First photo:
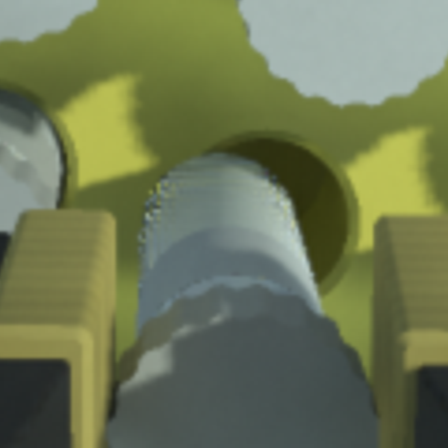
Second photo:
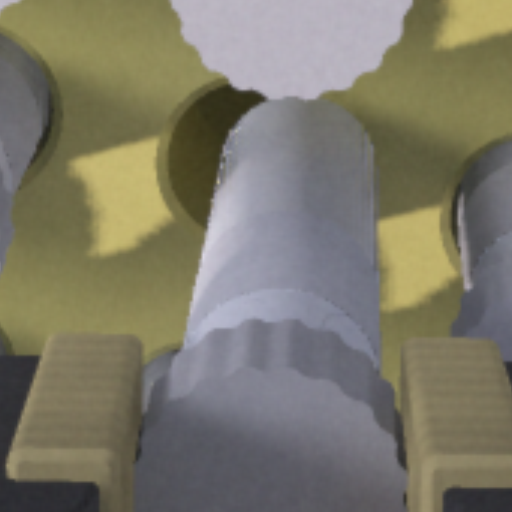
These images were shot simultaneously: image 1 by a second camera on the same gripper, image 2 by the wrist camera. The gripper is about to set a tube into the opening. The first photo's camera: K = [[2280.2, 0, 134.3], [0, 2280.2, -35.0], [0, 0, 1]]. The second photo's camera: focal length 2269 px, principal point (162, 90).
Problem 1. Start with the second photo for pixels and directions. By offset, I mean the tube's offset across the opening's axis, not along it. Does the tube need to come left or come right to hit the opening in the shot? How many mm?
Left, 3.6 mm
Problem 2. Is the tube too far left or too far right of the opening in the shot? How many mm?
Right, 3.6 mm
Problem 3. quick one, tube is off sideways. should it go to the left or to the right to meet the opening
to the left
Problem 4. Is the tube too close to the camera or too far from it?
Too close
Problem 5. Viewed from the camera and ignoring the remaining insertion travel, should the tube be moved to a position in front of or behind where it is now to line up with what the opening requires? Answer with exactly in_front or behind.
behind
